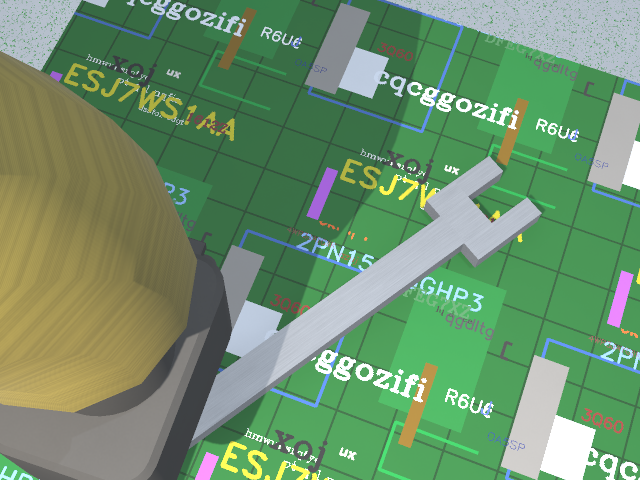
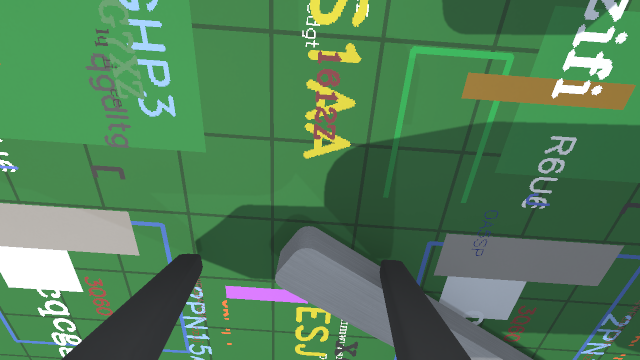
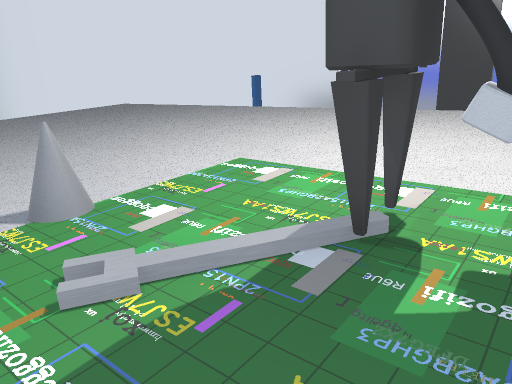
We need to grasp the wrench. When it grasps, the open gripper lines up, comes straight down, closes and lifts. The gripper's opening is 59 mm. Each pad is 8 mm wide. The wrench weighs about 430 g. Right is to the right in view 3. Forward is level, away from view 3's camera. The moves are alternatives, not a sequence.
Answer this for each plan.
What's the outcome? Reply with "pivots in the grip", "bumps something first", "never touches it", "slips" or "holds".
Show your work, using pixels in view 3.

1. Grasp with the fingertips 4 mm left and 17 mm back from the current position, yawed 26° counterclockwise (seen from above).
Open fingertips: (381, 246) and (373, 214)
Their height above the table: 5 mm
Way in: clear.
The fingers overlap it by 6 mm from their tips.
Width at the pads: 23 mm
Once gripped, the pads press on it about 15° from head-on.
Weight: about 430 g
Center of mass: (228, 251), 117 mm horizontally from the middle of where it's gripped
That's more twist than the pads can resist.
Answer: pivots in the grip

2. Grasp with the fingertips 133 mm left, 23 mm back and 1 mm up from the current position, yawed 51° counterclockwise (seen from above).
Open fingertips: (198, 223) and (209, 255)
Their height above the table: 7 mm
Way in: a finger hits the wrench at (205, 250).
Answer: bumps something first

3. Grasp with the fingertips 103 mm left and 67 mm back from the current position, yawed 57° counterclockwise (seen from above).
Open fingertips: (227, 247) and (259, 289)
Their height above the table: 6 mm
Way in: a finger hits the wrench at (229, 240).
Answer: bumps something first
